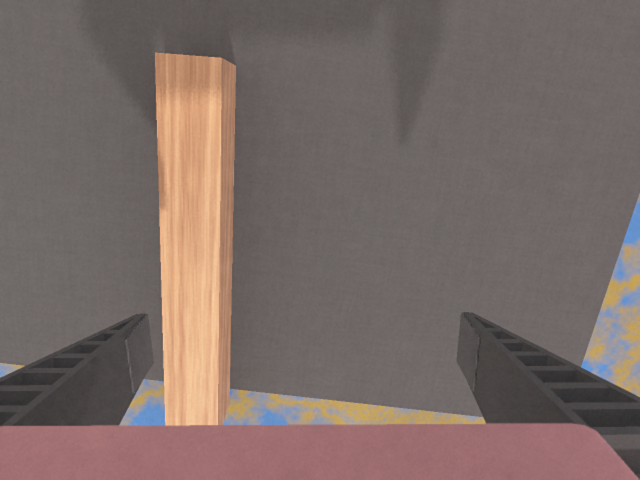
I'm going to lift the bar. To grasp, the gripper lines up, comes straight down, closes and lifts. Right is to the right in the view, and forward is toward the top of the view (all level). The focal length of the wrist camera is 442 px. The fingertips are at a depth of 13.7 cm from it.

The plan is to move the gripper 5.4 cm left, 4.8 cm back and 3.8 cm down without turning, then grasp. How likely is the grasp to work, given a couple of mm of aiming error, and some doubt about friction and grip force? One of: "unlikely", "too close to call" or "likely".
unlikely
